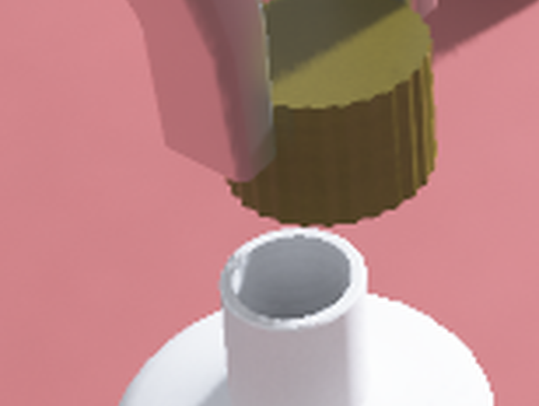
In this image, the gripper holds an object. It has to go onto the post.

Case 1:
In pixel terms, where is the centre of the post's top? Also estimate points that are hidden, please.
(292, 276)
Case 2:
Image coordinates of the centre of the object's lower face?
(331, 161)
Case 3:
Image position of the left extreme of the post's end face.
(219, 283)
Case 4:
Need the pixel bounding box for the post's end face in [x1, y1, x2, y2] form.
[219, 226, 365, 329]
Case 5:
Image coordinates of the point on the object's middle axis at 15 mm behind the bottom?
(322, 48)
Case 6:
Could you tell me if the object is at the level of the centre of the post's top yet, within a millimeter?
No
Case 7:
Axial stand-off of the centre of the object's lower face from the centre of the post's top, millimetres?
10.7 mm
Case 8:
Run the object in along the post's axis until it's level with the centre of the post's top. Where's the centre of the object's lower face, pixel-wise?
(335, 232)
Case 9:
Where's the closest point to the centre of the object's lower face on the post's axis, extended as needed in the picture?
(287, 204)
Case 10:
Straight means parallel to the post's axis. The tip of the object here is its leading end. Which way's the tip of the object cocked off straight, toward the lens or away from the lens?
Toward
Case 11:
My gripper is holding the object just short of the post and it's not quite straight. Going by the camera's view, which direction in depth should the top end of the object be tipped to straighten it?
Toward the camera
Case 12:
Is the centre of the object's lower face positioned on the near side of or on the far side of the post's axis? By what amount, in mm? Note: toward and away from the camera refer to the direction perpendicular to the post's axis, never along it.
Far side, 6.4 mm
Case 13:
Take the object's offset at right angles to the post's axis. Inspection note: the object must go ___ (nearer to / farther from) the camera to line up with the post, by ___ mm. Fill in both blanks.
Nearer to, 6.4 mm
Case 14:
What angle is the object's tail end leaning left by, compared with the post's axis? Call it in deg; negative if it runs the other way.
1
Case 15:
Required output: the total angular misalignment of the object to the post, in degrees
5 deg
